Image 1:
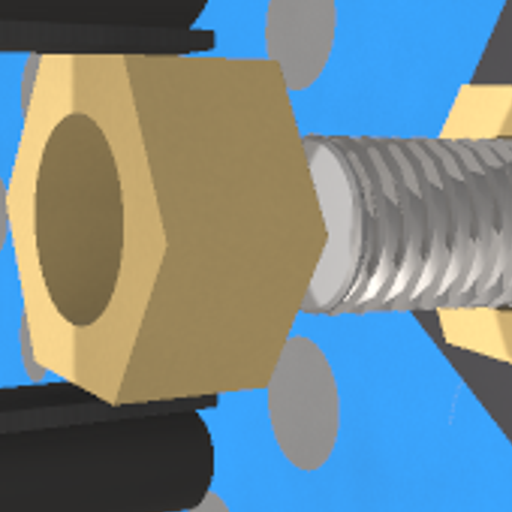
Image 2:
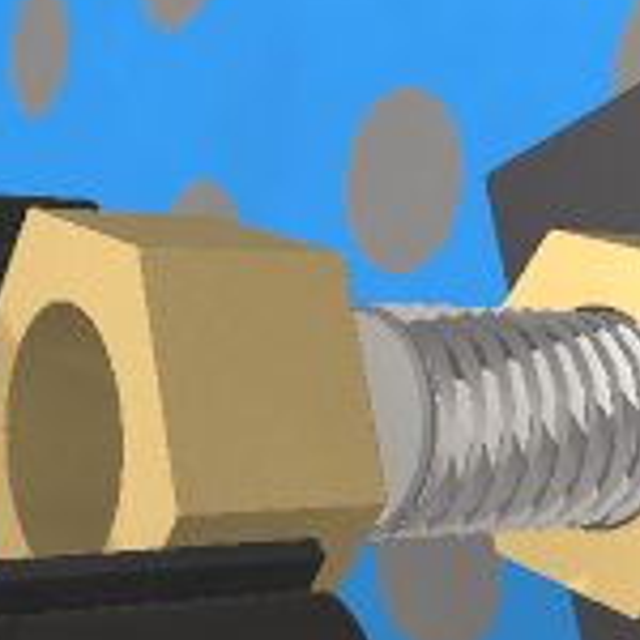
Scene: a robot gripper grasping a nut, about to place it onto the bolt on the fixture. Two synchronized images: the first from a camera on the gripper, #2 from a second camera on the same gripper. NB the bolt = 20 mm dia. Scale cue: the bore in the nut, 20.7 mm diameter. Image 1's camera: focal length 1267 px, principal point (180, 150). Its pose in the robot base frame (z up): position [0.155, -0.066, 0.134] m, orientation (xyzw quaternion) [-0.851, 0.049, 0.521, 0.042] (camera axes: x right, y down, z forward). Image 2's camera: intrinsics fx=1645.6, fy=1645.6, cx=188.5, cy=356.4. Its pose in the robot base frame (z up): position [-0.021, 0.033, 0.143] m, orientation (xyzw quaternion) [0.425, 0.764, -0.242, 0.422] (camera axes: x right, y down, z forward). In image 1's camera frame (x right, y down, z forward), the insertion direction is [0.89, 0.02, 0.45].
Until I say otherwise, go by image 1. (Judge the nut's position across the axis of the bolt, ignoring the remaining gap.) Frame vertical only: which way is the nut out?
Toward the top
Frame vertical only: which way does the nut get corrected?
Toward the bottom
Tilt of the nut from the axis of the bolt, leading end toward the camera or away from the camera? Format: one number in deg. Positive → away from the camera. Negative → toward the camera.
2
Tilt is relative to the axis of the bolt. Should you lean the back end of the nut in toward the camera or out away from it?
away
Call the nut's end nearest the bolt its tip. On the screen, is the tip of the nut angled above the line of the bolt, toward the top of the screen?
Yes
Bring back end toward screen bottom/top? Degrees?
Toward screen top, 2°
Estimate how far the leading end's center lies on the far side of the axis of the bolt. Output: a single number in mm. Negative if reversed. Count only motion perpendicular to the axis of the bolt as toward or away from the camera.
0
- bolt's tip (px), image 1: (305, 224)
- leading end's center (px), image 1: (225, 214)
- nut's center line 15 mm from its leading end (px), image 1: (94, 218)
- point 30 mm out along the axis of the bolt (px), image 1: (43, 226)
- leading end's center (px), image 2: (255, 433)
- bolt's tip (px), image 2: (351, 420)
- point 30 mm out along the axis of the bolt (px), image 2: (24, 424)
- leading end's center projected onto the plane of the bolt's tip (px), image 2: (356, 432)
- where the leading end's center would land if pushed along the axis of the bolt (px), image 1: (307, 214)
